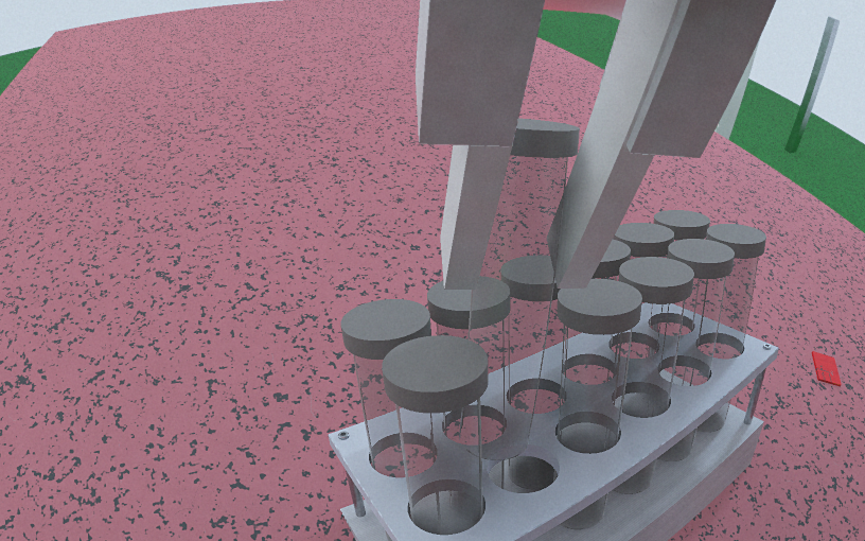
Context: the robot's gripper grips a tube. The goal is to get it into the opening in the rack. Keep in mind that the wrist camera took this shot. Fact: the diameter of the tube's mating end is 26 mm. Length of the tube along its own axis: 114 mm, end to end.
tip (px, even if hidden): (493, 439)
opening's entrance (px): (523, 467)
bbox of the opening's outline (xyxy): [487, 444, 559, 493]
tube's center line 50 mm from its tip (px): (508, 322)
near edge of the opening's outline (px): (523, 493)
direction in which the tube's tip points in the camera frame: [-0.03, 0.95, 0.31]
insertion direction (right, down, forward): [0.09, 0.95, 0.30]
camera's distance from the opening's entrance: 20.9 cm
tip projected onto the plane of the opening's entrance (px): (493, 466)
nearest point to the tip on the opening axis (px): (524, 440)
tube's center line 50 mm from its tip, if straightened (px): (491, 322)
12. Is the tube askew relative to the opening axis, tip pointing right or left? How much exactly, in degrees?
left, 6°
